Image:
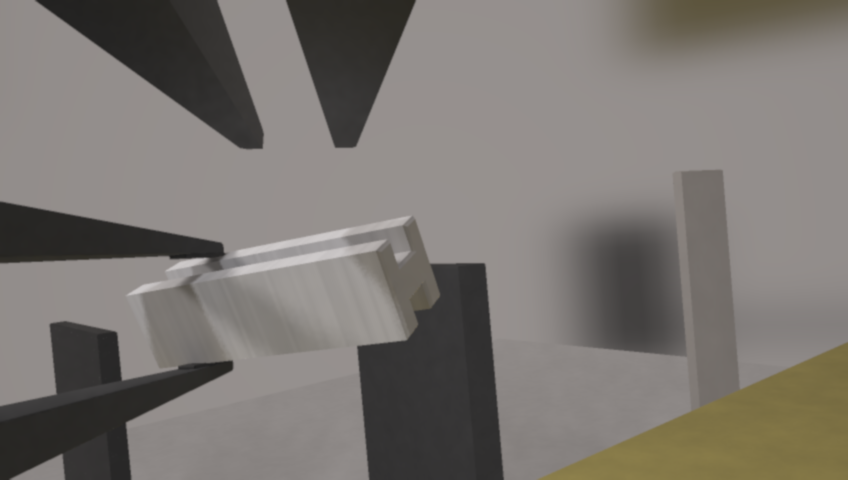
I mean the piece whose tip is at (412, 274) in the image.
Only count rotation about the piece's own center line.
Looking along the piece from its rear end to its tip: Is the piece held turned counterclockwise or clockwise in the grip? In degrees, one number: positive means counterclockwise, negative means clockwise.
-21.9
